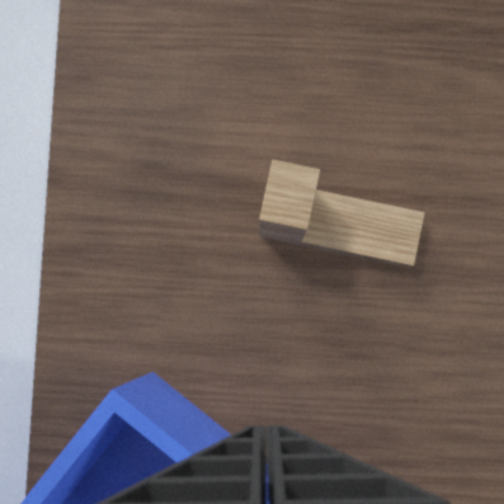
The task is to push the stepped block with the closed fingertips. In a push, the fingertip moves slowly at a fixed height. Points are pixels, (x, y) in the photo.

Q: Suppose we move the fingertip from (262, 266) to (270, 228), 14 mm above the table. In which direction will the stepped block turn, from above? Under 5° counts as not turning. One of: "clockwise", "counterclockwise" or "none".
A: clockwise
